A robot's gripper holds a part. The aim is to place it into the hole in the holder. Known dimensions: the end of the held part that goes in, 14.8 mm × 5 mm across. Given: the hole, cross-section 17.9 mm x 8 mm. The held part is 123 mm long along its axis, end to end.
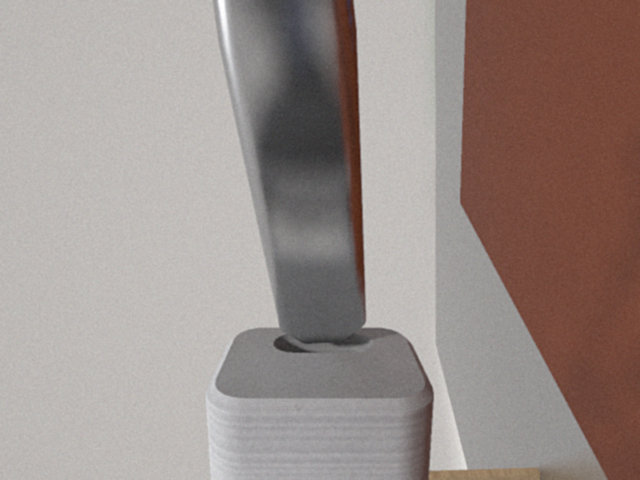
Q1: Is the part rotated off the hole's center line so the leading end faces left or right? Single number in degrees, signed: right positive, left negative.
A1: +5
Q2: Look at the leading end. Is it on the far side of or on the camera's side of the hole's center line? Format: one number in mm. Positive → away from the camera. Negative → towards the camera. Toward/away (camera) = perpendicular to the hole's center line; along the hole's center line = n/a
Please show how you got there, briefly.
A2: Leading end at [324, 336], hole at [323, 342]
Gap along the axis ≈ 2.1 mm
Pushed straight in, it lands at [324, 347]
Its miss has a component of 4.8 px towards the camera
Scale that way ≈ 2.53 px/mm
Offset = 4.8 / 2.53 = 1.9 mm
Answer: -1.9
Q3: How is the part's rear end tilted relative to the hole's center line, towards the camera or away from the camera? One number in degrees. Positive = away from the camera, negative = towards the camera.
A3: -25
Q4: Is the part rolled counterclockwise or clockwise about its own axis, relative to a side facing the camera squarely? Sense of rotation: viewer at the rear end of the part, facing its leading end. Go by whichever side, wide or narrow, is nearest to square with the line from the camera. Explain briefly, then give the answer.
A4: Across its leading end, its midline runs from [299, 337] to [349, 334]
Square to the camera, that would run from [299, 339] to [349, 333]
So it's rolled about 5° clockwise
Answer: clockwise
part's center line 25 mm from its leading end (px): [309, 217]
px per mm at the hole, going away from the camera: 2.5
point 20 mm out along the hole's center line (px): [323, 233]
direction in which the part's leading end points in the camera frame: [0.09, 0.80, 0.60]
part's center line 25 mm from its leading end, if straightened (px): [324, 192]
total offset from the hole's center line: 1.9 mm
